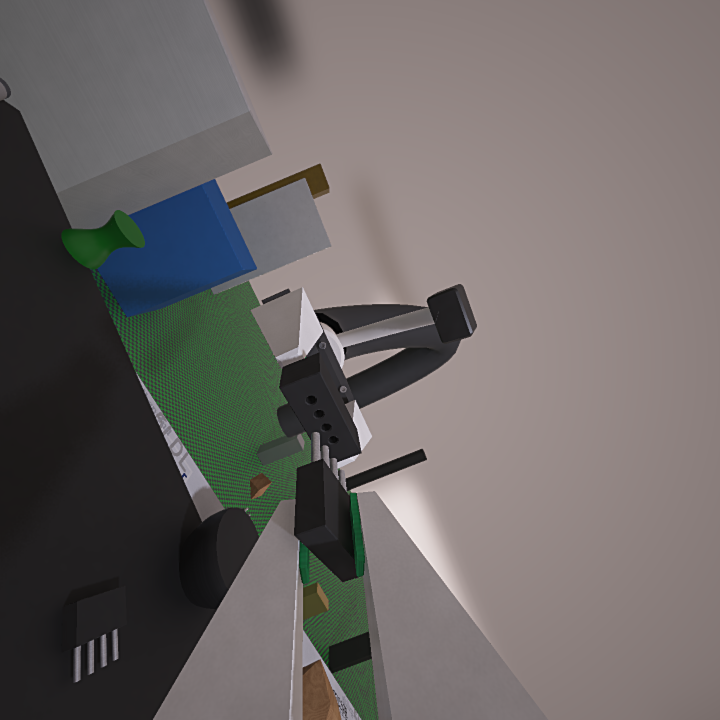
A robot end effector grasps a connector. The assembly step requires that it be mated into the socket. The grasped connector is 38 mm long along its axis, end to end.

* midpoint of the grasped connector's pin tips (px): (328, 454)
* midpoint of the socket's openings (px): (322, 421)
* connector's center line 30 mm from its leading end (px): (333, 531)
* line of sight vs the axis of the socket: 38°
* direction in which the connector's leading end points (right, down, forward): [-0.13, -0.56, 0.82]
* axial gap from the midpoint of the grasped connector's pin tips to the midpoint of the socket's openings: 20 mm
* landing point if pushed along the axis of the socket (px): (326, 422)

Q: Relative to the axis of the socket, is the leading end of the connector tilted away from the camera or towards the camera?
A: towards

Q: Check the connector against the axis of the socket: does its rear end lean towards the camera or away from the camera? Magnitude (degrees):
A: away, 6°

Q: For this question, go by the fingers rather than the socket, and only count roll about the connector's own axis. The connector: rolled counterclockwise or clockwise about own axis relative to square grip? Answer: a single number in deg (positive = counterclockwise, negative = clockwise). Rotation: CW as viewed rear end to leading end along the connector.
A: 22

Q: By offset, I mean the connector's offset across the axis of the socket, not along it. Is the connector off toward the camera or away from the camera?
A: away from the camera
